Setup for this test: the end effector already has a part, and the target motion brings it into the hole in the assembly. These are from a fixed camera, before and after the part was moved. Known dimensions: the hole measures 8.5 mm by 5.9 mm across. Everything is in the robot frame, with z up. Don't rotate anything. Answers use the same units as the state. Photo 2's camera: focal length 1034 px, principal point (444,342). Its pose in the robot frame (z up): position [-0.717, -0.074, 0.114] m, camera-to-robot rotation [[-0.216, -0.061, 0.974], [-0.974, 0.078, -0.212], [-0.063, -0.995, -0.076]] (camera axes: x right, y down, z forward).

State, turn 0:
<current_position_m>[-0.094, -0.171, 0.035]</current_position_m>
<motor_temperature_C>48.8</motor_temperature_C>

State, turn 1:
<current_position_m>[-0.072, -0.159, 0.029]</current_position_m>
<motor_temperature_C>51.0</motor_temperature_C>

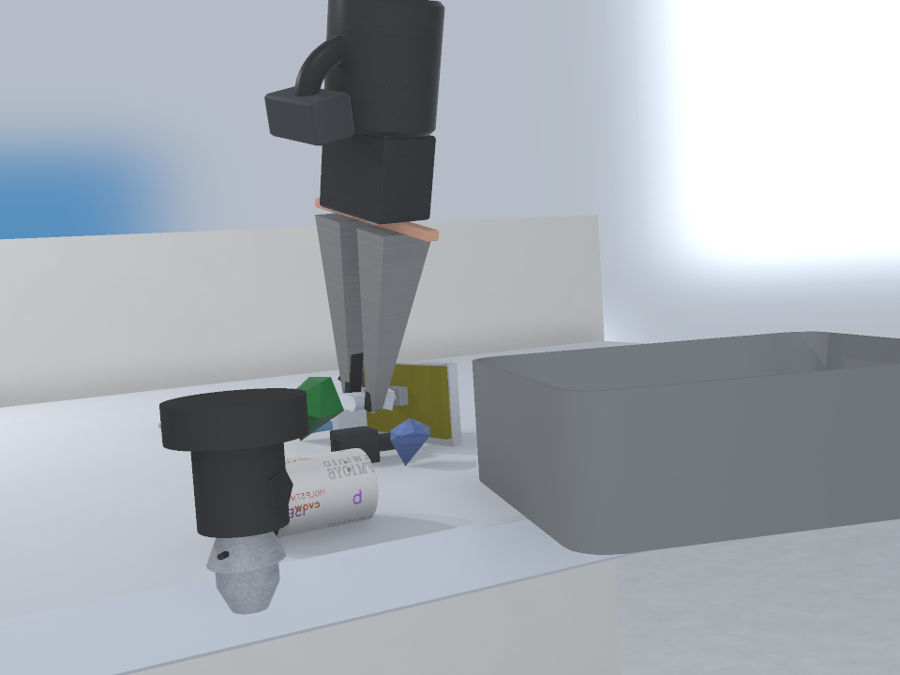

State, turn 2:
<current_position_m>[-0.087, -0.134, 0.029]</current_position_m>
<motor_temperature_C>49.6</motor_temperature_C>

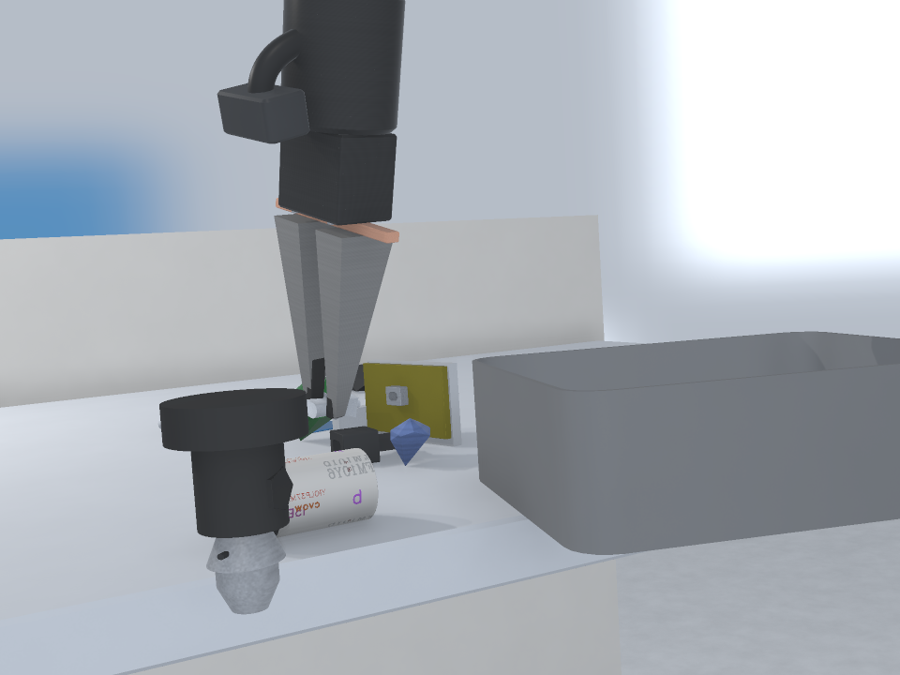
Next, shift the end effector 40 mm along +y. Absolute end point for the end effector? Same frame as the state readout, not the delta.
[-0.087, -0.094, 0.029]
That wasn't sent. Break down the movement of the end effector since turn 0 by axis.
[0.007, 0.037, -0.006]
